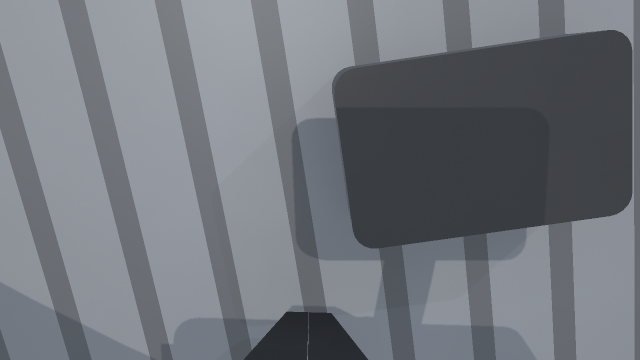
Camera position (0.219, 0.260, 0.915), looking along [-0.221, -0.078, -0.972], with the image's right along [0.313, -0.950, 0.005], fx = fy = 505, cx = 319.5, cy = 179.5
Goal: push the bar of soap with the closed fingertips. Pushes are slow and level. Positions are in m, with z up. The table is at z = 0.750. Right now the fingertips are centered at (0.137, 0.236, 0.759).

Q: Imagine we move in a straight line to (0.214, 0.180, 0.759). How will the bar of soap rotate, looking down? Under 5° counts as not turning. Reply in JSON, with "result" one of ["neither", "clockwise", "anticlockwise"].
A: {"result": "anticlockwise"}
